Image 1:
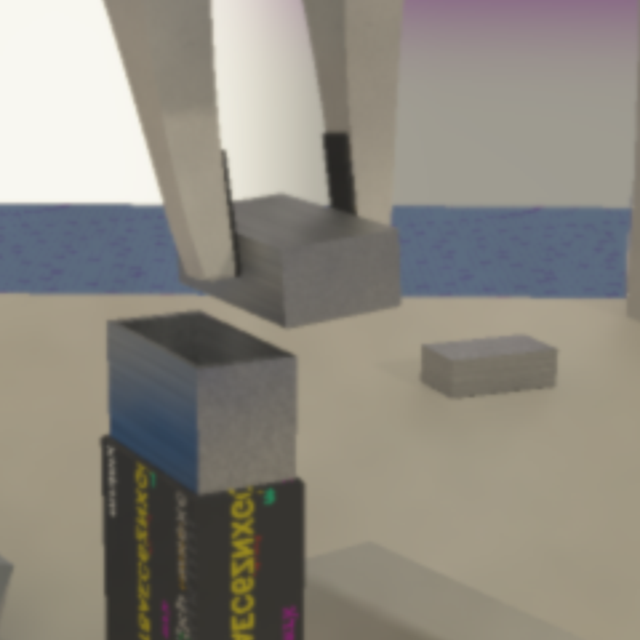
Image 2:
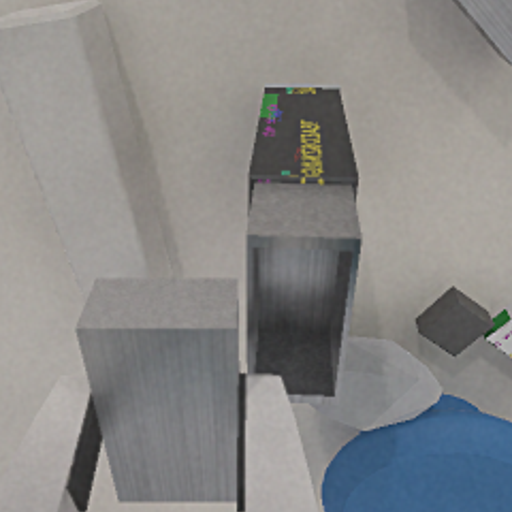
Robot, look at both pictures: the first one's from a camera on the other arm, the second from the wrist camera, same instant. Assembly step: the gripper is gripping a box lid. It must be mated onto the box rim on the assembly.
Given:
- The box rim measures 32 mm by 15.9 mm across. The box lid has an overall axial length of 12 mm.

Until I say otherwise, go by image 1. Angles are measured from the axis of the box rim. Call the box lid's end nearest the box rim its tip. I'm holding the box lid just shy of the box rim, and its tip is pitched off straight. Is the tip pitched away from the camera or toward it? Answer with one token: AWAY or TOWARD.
AWAY
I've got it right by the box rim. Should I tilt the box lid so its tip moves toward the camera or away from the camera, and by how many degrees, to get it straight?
Tip toward the camera, 2°
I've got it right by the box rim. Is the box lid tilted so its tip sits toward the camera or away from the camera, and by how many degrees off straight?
Tip away from the camera, 2°
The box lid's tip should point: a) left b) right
a
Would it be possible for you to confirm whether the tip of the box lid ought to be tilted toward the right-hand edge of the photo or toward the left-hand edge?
It ought to be tilted toward the left-hand edge.
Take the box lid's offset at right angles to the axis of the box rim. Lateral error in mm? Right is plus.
13.4 mm
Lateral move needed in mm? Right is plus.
-13.4 mm
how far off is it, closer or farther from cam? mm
farther, 15.2 mm
